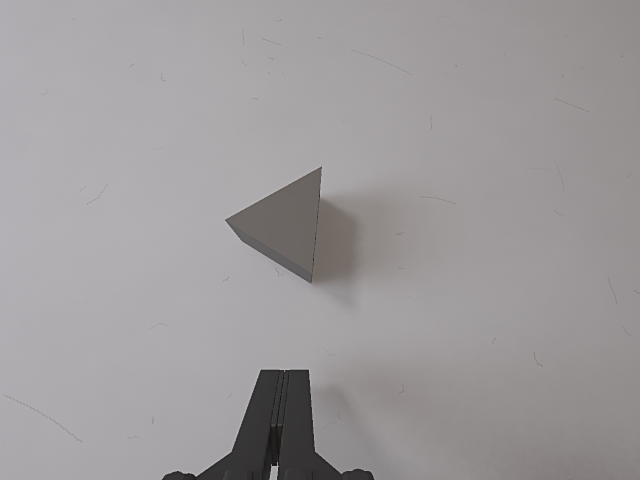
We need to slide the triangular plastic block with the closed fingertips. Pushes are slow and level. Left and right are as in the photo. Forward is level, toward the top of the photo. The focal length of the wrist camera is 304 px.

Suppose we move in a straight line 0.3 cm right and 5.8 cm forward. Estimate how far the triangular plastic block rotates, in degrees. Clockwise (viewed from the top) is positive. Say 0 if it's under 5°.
-30

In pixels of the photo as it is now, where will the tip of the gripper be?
[295, 245]

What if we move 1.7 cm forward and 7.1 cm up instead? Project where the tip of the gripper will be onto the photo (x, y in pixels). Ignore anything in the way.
[256, 358]

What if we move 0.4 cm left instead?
[274, 387]

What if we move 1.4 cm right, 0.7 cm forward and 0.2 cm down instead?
[319, 366]

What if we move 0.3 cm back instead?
[284, 395]
